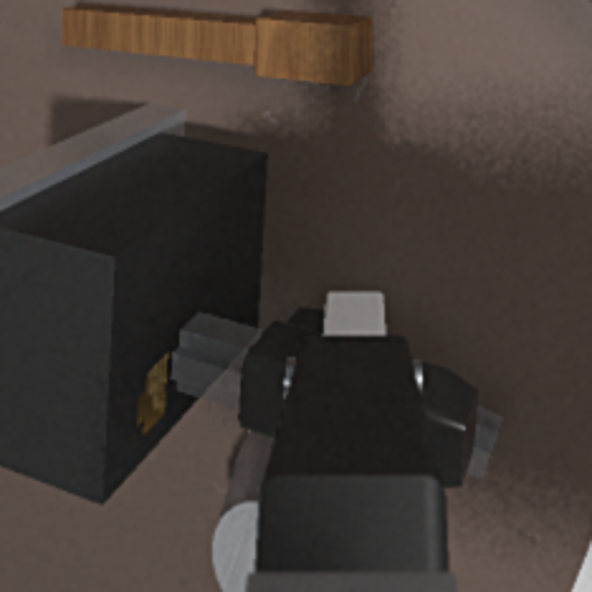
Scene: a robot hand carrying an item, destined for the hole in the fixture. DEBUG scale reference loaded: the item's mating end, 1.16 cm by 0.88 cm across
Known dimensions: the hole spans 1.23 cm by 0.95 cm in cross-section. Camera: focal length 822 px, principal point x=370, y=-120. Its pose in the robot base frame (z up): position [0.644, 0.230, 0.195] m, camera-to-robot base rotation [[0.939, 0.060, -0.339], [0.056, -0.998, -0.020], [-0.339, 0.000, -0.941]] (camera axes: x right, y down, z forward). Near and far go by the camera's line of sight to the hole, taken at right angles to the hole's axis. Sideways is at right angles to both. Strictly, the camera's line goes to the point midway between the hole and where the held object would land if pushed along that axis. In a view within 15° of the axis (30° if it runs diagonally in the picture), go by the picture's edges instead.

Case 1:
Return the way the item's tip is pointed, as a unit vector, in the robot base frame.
[-1.00, 0.02, 0.01]
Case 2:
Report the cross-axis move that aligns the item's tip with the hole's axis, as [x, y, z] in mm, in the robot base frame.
[0.0, -12.3, -2.7]
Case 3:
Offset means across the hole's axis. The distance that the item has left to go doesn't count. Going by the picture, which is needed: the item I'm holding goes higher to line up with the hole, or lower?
lower
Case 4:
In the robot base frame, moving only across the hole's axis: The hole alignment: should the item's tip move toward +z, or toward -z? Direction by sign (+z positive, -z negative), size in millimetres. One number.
-3
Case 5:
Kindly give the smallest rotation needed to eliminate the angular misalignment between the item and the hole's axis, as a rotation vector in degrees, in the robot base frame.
[0, -1, 1]
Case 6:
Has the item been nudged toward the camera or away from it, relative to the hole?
Toward it
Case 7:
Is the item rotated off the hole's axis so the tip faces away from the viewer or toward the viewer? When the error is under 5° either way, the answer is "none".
none
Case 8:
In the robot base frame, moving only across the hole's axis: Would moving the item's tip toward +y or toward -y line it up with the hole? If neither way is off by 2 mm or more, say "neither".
-y
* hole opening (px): x=155, y=393
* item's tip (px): x=187, y=349
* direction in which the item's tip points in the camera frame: [-0.94, -0.08, 0.33]
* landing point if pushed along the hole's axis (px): x=150, y=339
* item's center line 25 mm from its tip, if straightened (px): x=306, y=385
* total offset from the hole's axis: 13 mm
